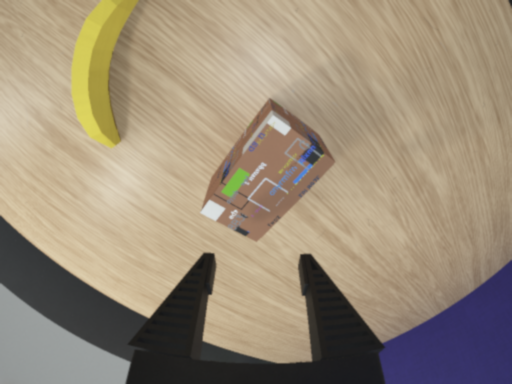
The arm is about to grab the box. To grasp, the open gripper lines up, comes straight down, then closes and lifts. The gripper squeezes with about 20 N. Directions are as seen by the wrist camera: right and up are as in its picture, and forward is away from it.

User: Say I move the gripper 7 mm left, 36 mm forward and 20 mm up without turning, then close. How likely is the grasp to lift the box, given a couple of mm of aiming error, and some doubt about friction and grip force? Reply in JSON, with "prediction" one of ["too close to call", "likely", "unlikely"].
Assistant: {"prediction": "unlikely"}

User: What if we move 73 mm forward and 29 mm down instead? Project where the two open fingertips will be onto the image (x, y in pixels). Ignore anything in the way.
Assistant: (228, 267) and (284, 268)

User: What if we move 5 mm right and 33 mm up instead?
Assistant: (222, 208) and (307, 208)

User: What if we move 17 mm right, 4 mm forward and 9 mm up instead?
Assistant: (242, 245) and (322, 244)

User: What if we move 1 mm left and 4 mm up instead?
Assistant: (214, 253) and (297, 254)

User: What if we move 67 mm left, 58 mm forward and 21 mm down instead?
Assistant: (156, 260) and (211, 264)

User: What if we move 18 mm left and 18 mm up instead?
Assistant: (187, 231) and (271, 233)

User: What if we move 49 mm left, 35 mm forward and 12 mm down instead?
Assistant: (165, 258) and (228, 262)

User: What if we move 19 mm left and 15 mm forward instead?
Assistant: (192, 252) and (268, 254)
